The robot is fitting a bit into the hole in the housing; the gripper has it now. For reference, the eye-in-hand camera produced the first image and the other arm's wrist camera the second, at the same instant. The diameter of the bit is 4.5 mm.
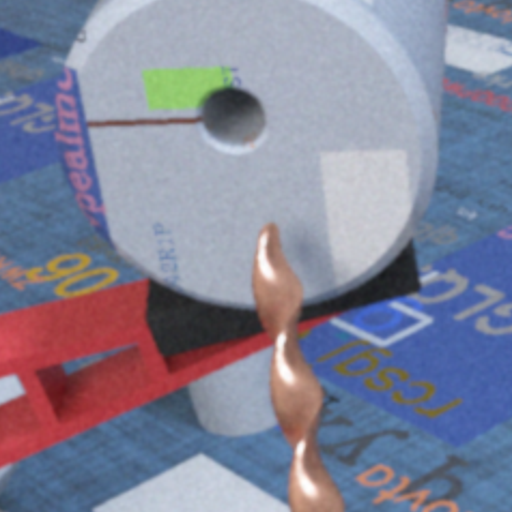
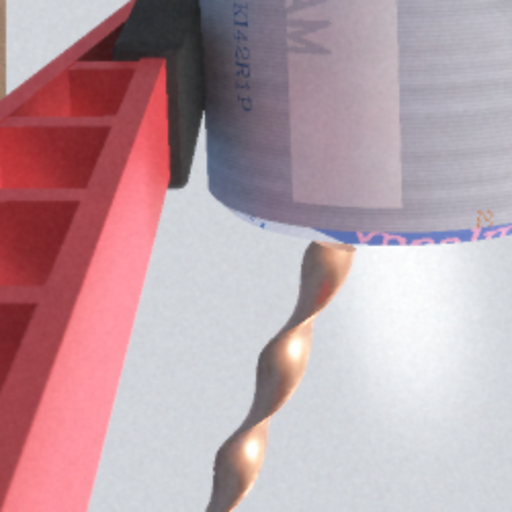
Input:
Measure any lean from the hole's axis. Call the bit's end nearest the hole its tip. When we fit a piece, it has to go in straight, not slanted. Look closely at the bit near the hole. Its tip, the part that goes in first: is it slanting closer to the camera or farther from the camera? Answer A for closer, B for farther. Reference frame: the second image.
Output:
A
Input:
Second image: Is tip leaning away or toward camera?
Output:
toward
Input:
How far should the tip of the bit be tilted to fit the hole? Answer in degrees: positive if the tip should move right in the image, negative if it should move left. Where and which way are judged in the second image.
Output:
-24°
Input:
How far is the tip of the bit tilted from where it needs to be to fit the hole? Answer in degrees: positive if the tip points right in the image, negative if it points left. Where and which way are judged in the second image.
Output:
+24°
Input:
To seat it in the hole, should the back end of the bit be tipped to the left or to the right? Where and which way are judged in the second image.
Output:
right
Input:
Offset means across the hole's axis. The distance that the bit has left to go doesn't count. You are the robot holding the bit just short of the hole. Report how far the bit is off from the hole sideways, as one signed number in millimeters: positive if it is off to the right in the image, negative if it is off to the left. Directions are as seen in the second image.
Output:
-9.8 mm
